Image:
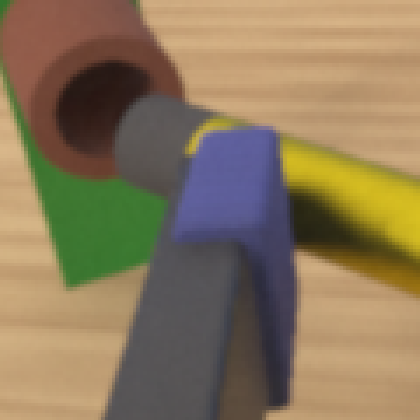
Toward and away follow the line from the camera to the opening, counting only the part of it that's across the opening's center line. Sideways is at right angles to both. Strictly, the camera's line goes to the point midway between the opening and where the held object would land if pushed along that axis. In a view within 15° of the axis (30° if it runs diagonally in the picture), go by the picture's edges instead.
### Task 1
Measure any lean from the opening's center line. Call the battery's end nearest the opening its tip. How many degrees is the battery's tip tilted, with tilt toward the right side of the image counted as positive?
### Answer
-30°
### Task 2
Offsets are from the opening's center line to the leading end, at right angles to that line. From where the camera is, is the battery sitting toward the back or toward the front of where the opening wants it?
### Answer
back
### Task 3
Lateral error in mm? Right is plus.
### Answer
2.0 mm
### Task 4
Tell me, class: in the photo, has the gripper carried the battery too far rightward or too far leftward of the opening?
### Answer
It has carried it too far rightward.
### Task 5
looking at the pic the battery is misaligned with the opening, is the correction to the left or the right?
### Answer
to the left
